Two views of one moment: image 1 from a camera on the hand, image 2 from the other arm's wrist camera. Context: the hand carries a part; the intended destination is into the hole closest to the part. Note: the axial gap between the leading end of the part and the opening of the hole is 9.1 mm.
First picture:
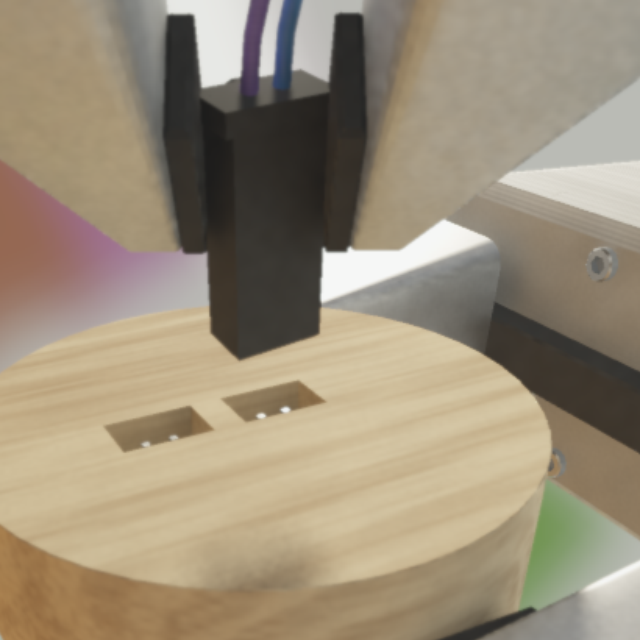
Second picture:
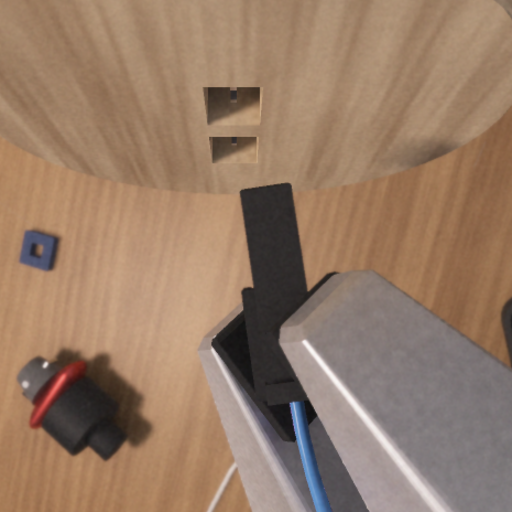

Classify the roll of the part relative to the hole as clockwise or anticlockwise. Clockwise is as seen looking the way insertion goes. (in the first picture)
anticlockwise

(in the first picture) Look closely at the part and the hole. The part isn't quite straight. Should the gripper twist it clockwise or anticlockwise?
clockwise

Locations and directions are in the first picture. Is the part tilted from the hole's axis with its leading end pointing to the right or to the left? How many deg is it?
left, 0.2 degrees

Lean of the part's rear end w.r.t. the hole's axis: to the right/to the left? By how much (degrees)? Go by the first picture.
right, 0.2 degrees

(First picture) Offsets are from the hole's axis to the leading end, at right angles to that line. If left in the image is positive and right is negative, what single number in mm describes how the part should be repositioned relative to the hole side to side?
-0.9 mm

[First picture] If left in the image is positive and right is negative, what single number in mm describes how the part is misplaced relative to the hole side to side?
+0.9 mm

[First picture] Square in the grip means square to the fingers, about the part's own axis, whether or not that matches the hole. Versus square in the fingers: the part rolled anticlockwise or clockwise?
anticlockwise

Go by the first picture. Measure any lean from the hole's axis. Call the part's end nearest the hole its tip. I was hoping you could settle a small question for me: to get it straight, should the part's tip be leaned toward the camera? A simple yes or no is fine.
Yes

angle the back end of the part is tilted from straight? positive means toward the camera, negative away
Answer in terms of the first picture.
+9.1°

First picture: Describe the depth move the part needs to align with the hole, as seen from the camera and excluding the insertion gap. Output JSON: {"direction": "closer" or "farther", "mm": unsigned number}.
{"direction": "farther", "mm": 4.5}

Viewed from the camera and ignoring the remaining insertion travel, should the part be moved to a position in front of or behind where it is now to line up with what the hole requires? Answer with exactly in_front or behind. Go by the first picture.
behind
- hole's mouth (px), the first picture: (273, 400)
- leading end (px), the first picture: (265, 336)
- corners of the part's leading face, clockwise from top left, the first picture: (210, 336), (289, 311), (319, 337), (238, 363)
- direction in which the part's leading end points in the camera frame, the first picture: [0.00, 0.73, 0.69]
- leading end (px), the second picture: (265, 194)
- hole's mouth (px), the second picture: (233, 107)
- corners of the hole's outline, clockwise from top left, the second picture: (202, 87), (263, 87), (259, 125), (207, 125)
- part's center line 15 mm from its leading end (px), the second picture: (285, 327)
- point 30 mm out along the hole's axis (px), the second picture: (232, 384)
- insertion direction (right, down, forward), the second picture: [0.00, -0.98, 0.19]
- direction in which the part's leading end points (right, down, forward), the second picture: [-0.14, -0.98, 0.12]
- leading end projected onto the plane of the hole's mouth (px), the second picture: (264, 118)
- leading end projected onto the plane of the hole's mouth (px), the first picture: (265, 420)

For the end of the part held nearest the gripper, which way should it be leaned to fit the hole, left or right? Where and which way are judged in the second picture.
left

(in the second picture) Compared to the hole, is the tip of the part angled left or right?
Left.
